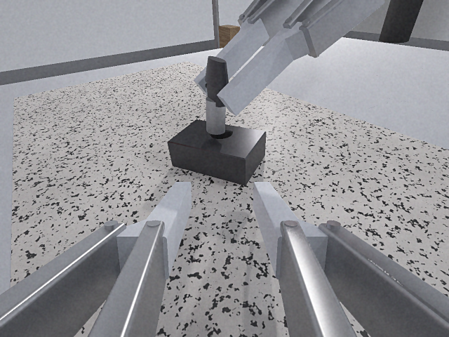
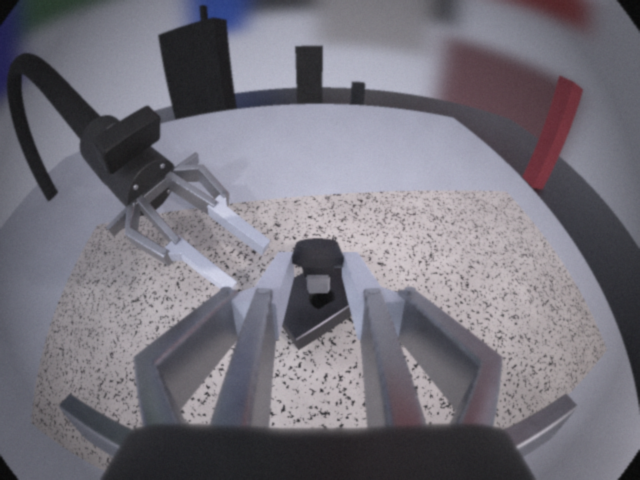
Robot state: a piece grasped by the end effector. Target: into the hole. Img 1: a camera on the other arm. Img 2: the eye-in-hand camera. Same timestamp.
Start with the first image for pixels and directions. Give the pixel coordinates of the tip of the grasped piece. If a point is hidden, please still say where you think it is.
[216, 130]
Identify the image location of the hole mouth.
[220, 133]
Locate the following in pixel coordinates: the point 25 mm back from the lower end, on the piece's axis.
[216, 99]
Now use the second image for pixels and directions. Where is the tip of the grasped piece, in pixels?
[318, 287]
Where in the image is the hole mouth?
[322, 298]
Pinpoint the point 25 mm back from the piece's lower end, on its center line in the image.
[317, 269]
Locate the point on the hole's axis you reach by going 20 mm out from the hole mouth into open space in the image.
[322, 283]
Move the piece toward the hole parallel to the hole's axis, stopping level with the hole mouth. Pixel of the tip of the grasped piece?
[318, 291]
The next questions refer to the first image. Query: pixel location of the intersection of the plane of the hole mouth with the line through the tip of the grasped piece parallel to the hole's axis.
[216, 136]
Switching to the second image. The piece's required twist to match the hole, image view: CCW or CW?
CCW
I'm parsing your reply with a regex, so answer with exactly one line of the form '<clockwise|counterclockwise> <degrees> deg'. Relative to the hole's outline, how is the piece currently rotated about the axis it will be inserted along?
clockwise 35 deg
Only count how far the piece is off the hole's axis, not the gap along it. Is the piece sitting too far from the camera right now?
Yes
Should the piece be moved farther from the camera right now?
No
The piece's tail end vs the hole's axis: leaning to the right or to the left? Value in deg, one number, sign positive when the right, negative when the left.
-1
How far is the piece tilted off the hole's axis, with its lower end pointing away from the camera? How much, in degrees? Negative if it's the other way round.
5
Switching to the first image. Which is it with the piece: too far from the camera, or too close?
Too close to the camera, 5 mm.
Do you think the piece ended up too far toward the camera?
Yes
